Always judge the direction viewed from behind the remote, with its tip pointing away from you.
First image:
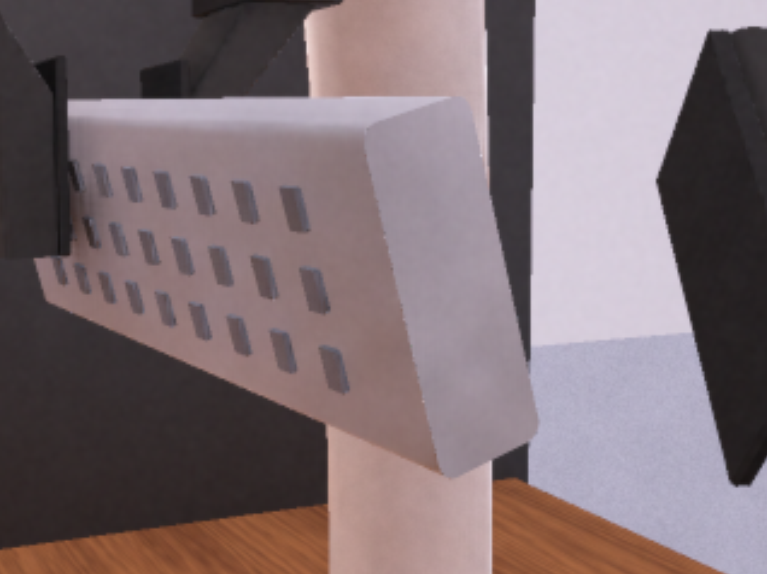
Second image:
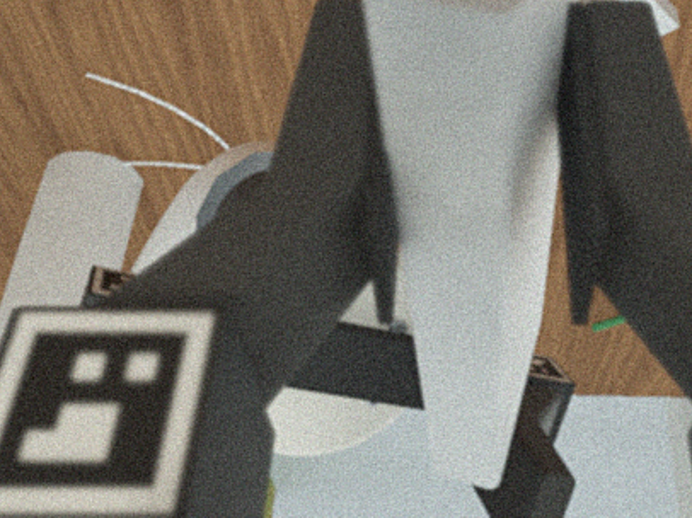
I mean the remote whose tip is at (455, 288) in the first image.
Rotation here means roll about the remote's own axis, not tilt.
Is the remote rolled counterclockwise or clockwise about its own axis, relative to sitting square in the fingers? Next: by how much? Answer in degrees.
clockwise, 15.8 degrees
